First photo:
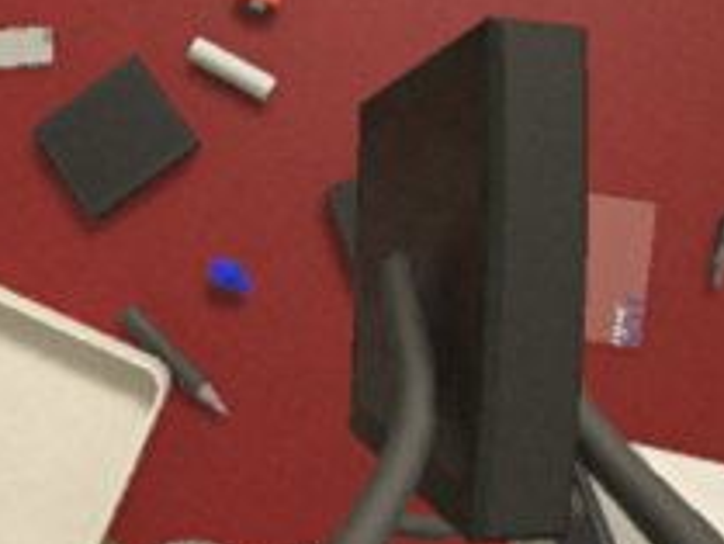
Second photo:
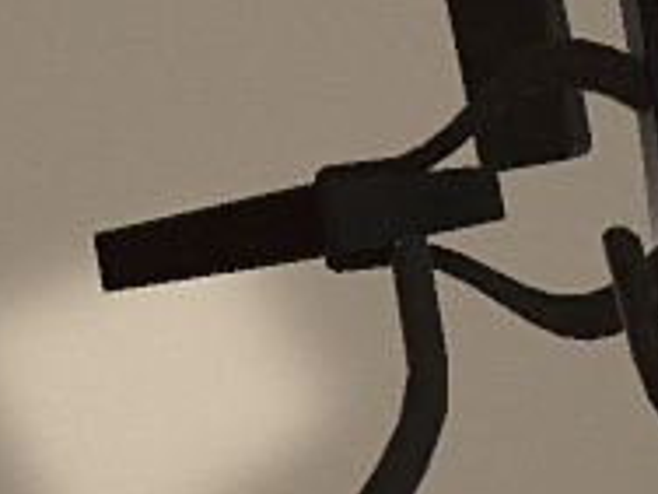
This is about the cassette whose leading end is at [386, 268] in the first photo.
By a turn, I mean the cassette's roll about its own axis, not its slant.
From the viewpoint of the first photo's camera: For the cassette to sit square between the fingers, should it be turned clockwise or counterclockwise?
counterclockwise
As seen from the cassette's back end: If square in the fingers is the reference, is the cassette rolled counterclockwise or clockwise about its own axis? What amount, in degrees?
clockwise, 4°
